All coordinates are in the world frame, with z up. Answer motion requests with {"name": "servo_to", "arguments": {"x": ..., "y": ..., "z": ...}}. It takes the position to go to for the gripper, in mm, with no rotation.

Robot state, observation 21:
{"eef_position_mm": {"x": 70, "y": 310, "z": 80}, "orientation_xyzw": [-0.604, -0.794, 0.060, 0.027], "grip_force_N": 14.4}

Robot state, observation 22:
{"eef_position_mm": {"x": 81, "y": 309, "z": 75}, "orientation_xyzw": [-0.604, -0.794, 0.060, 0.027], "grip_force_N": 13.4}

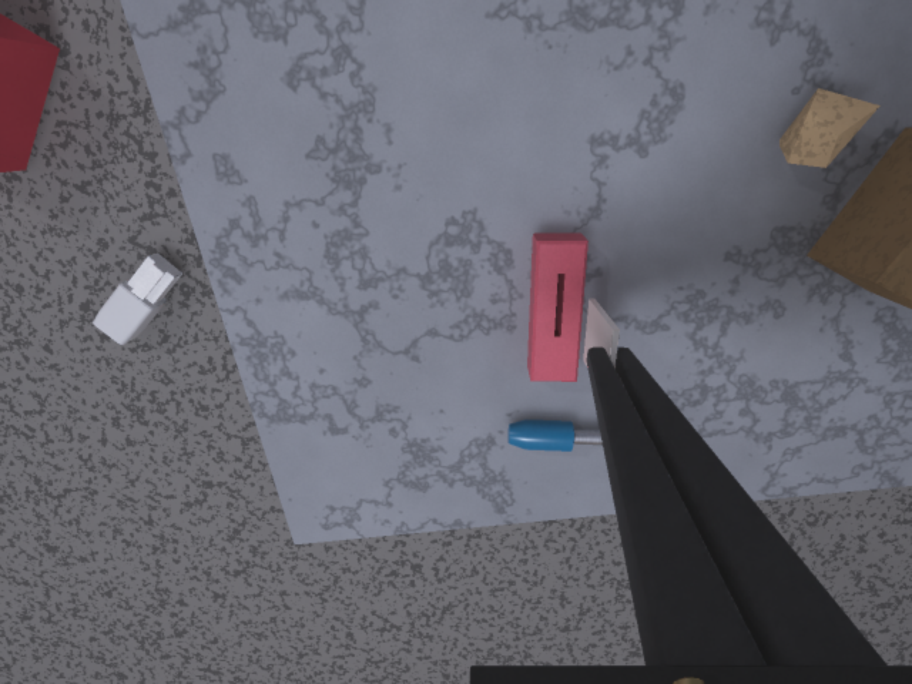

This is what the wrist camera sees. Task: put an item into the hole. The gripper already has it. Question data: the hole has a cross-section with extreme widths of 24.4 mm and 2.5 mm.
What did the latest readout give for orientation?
[-0.604, -0.794, 0.060, 0.027]
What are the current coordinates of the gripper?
{"x": 81, "y": 309, "z": 75}
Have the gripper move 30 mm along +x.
{"name": "servo_to", "arguments": {"x": 111, "y": 309, "z": 75}}
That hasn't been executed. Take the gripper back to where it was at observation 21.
{"name": "servo_to", "arguments": {"x": 70, "y": 310, "z": 80}}
